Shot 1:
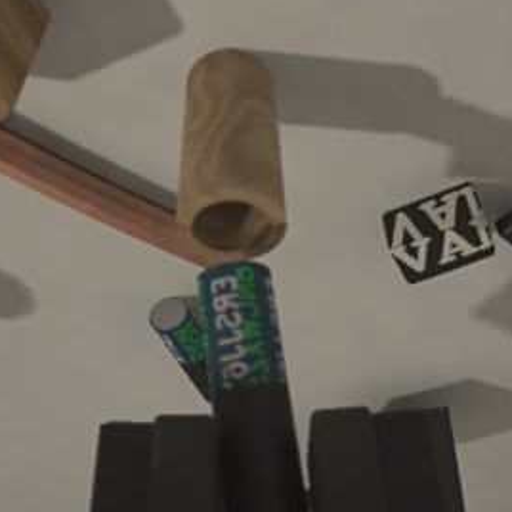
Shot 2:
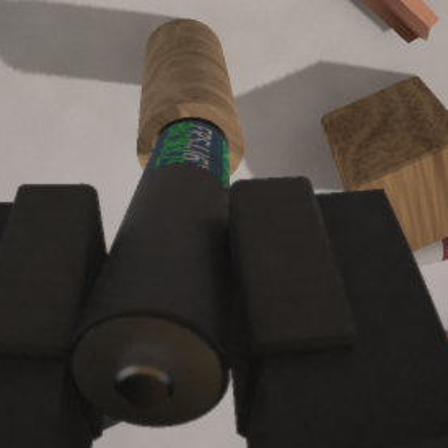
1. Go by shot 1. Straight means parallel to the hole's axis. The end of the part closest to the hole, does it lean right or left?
It leans left.
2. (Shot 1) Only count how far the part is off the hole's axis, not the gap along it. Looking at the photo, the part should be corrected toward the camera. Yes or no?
Yes
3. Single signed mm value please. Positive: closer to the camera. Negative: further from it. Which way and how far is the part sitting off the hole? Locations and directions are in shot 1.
-3.0
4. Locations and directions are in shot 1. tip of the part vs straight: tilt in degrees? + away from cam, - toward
-17°
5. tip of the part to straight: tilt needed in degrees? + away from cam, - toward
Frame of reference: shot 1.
+17°
